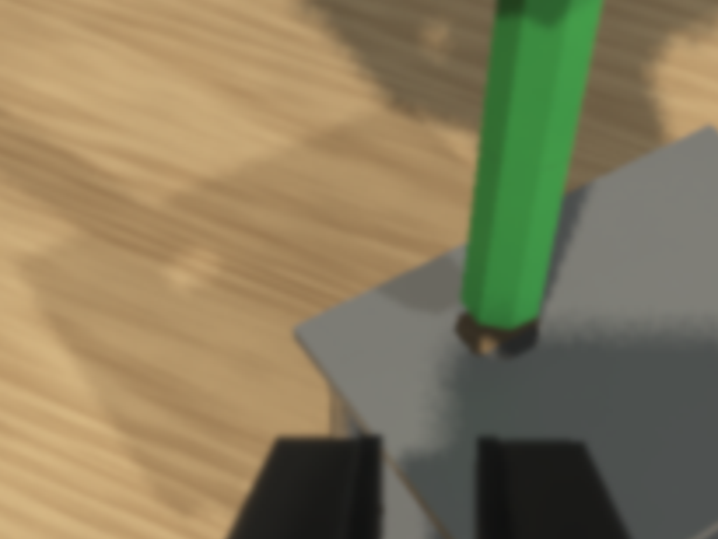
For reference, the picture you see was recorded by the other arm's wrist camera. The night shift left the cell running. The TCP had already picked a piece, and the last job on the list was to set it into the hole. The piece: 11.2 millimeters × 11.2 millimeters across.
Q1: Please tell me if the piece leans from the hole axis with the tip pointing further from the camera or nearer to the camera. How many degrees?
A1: 0°
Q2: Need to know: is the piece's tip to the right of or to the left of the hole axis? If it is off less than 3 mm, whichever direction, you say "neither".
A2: neither
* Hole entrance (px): [497, 324]
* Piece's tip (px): [501, 296]
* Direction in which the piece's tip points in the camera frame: [-0.03, 0.60, 0.80]
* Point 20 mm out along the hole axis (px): [512, 233]
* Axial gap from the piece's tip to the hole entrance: 6.5 mm
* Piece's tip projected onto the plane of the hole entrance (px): [496, 323]
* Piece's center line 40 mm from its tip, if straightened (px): [537, 80]
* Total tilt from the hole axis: 0°
